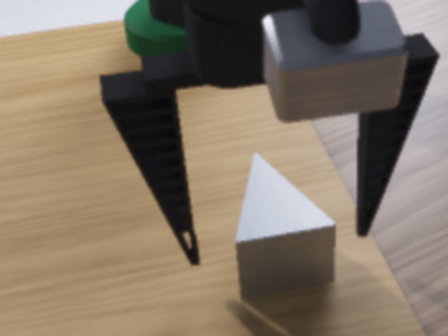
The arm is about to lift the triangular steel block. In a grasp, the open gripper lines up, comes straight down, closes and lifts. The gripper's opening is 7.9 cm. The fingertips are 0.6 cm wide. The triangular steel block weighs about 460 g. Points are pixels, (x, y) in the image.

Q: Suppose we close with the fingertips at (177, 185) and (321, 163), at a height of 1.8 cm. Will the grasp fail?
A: Yes
